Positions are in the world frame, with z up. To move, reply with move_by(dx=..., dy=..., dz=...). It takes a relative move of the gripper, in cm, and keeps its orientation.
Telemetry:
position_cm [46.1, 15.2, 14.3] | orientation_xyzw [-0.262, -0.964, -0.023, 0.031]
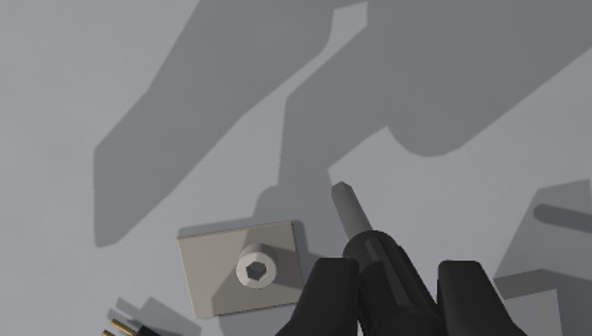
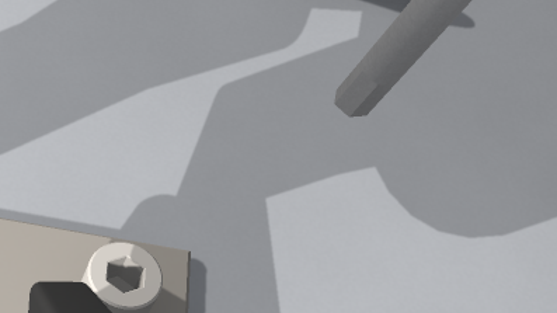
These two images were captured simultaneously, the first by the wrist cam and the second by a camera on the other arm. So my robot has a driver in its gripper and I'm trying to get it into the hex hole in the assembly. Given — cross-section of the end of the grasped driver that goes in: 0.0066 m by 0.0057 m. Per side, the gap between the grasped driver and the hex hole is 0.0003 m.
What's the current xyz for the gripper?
[46.1, 15.2, 14.3]

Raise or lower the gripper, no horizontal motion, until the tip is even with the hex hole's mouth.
move_by(dx=0.0, dy=0.0, dz=-2.0)
